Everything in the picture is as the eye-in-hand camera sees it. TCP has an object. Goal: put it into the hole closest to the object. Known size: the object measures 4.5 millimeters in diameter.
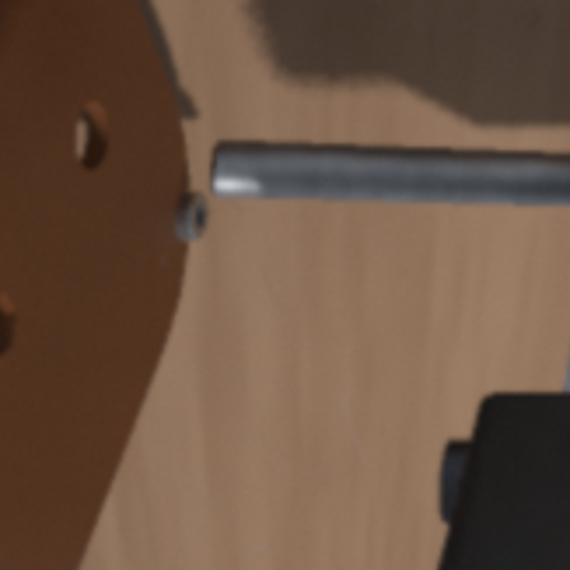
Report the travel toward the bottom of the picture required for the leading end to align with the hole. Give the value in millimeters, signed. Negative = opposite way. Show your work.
Leading end at (212, 167), hole at (92, 136)
Gap along the axis ≈ 10.2 mm
Pushed straight in, it lands at (80, 167)
Its miss has a component of 31.8 px toward the bottom of the picture
Scale that way ≈ 12.8 px/mm
Offset = 31.8 / 12.8 = 2.5 mm
Answer: -2.5
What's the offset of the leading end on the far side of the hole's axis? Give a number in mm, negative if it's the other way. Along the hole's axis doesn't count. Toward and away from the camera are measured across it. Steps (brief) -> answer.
Leading end at (212, 167), hole at (92, 136)
Gap along the axis ≈ 10.2 mm
Pushed straight in, it lands at (80, 167)
Its miss has a component of 10.5 px to the near side
Scale that way ≈ 6.13 px/mm
Offset = 10.5 / 6.13 = 1.7 mm
Answer: -1.7
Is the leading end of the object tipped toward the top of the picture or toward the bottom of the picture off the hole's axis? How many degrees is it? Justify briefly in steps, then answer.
Leading end at (212, 167)
20 mm back along its center line: (473, 176)
If it were straight, that would be at (468, 167)
The difference has a component of 9.4 px toward the bottom of the picture
At about 12.6 px/mm, that's 9.4 / 12.6 = 0.7 mm
Its back end leans asin(0.7 / 20) = 2° that way, so its leading end points toward the top of the picture
Answer: 2 deg up
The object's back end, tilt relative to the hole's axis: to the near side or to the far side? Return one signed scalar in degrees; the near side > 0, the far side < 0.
-17
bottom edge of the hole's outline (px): (91, 170)
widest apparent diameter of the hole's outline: 69 px
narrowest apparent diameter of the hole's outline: 33 px
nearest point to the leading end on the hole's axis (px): (222, 136)
